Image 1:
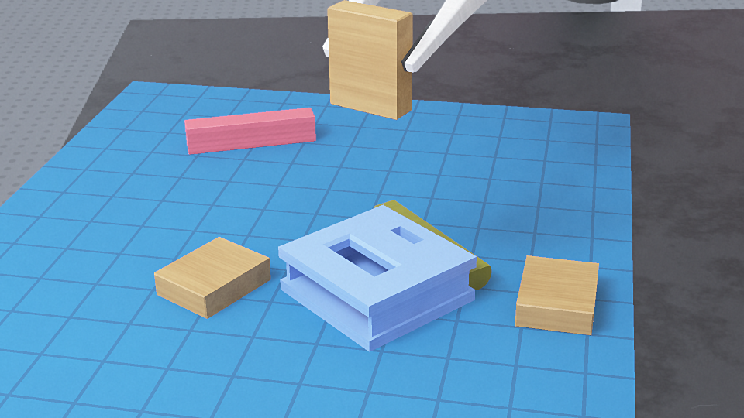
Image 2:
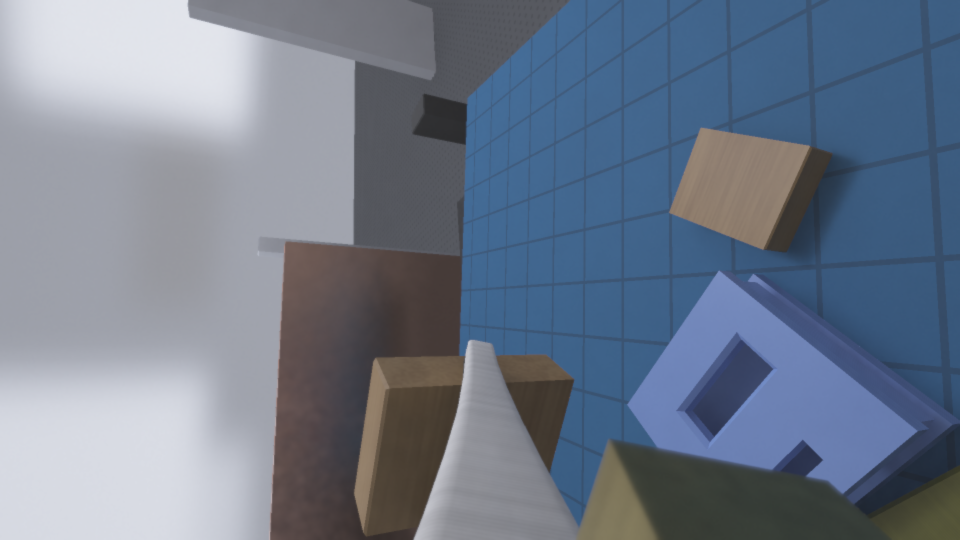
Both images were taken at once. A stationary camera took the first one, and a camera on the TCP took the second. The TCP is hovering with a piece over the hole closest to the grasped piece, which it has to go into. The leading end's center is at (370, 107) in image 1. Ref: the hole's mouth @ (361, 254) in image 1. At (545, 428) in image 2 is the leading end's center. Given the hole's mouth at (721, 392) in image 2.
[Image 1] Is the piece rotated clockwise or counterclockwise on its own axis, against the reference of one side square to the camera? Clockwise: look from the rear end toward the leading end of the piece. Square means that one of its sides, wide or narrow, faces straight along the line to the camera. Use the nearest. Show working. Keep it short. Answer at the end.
Across its leading end, its midline runs from (339, 100) to (403, 115)
Square to the camera, that would run from (332, 108) to (408, 107)
So it's rolled about 33° clockwise
So: Clockwise

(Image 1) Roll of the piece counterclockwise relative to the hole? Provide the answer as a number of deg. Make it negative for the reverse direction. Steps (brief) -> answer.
Across its leading end, its midline runs from (339, 100) to (403, 115)
Matched to the hole, that would run from (347, 96) to (395, 119)
So it's rolled about 18° counterclockwise
So: 18

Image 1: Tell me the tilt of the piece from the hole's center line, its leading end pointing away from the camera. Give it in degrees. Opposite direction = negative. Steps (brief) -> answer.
If it were straight, the piece would be seen about 67° from end-on
It's seen about 67° from end-on
Its rear end leans 67 - 67 = 0°
So: 0

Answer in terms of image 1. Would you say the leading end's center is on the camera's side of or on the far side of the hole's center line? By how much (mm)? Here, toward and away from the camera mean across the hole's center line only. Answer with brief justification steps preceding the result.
Image 1: leading end at (370, 107), hole at (361, 254)
Image 2: leading end at (545, 428), hole at (721, 392)
Let g be the gap along the axis, d the offset away from image 1's camera, and s the offset to the right in image 1
s ≈ 6.3 mm
In image 1 it looks 77.8 mm out along the axis: 0.86 g + 0.51 d = 77.8
In image 2 it looks 49.9 mm out along the axis: 0.6 g - 0.8 d + 0.02 s = 49.9
Solving: g = 88.2 mm, d = 3.9 mm
So: Far side, 3.9 mm
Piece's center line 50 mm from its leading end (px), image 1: (369, 17)
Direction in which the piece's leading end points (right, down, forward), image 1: [0.01, 0.88, 0.47]
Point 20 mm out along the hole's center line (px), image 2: (686, 395)
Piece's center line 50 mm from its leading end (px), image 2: (383, 444)
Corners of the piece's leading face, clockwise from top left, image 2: (548, 357), (574, 380), (542, 499), (520, 469)
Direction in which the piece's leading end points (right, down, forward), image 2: [0.90, 0.06, 0.44]
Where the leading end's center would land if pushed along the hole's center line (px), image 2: (734, 408)
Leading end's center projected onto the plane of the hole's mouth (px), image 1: (372, 250)
